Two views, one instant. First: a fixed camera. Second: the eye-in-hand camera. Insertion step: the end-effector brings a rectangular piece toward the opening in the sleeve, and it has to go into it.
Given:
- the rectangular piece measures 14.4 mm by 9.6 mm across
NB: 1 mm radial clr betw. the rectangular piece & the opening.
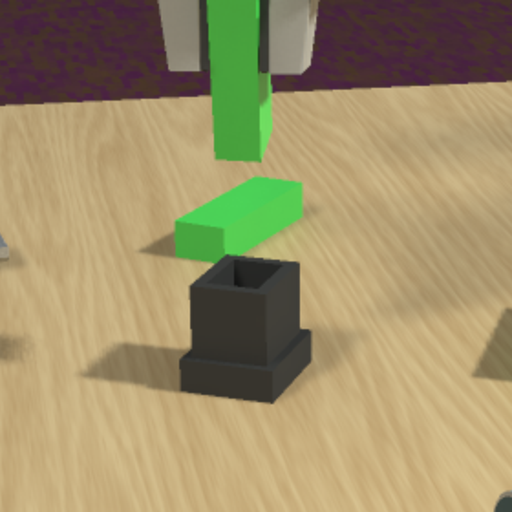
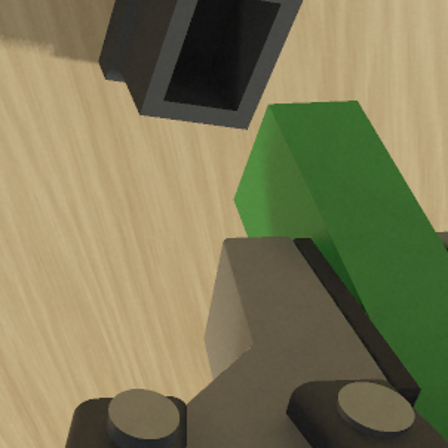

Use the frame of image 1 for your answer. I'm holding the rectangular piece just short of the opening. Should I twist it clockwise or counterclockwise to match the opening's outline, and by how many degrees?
Clockwise, 10 degrees.

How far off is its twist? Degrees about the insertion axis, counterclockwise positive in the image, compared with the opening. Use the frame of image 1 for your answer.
+10

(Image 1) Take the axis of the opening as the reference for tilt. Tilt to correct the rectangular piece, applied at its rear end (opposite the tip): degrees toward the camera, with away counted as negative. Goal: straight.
-12°

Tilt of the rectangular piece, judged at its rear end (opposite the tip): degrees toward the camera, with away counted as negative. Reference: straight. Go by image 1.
12°

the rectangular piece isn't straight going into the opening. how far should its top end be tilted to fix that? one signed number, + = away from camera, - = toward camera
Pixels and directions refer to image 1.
+12°
